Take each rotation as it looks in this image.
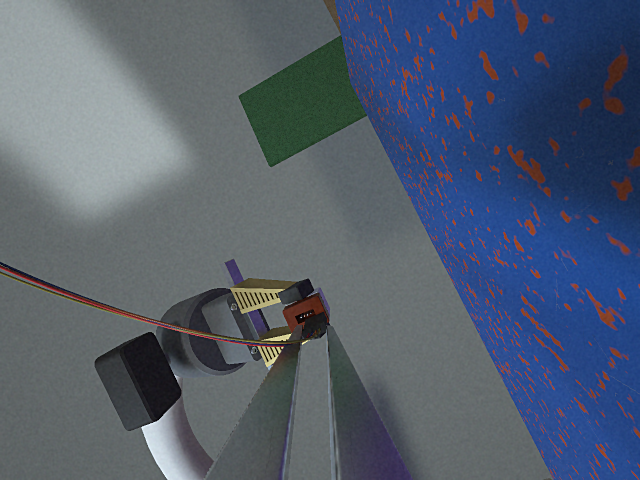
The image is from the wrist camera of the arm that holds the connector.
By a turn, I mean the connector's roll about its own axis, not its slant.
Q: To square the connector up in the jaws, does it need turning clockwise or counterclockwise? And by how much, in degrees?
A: clockwise, 26.7 degrees
